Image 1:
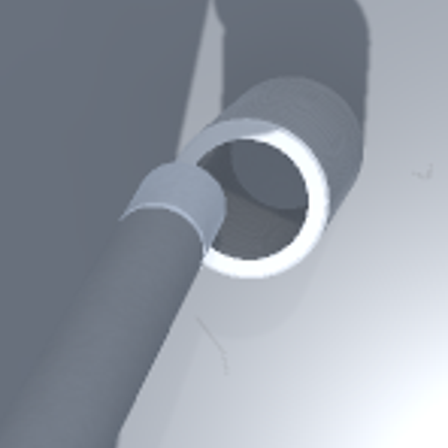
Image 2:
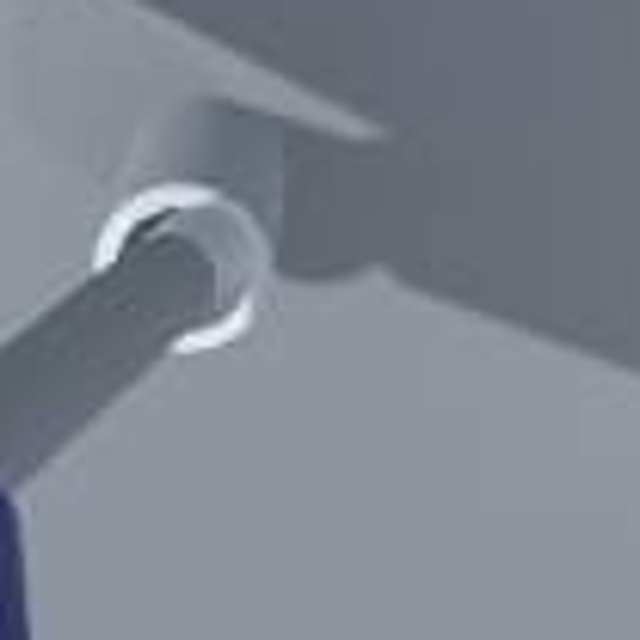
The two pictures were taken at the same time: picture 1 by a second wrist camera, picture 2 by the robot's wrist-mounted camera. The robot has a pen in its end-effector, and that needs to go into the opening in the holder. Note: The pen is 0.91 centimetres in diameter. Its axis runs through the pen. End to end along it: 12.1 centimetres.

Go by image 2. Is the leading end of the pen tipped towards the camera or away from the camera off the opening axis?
Away
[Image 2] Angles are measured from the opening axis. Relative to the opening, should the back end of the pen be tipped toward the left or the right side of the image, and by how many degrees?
Toward the right side, 12 degrees
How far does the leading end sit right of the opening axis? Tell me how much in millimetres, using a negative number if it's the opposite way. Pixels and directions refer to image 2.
2
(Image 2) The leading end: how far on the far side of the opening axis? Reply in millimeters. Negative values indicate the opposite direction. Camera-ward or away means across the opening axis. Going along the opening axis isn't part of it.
-5
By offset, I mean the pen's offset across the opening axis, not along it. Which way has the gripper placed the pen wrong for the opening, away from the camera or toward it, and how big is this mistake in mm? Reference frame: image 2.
Toward the camera, 5 mm.
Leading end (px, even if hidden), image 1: (184, 199)
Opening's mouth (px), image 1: (247, 199)
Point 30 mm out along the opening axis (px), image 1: (192, 263)
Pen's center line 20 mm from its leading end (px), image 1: (138, 284)
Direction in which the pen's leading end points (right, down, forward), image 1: [0.06, -0.40, 0.92]
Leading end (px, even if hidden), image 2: (205, 249)
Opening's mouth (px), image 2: (183, 270)
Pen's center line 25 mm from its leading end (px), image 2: (126, 316)
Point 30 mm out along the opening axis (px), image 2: (156, 384)
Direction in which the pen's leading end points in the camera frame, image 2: [0.38, -0.28, 0.88]
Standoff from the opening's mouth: 7 mm
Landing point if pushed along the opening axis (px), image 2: (211, 225)
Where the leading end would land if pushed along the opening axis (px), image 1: (197, 186)
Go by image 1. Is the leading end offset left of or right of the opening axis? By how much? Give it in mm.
5 mm left
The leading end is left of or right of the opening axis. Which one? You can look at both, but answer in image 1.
Left
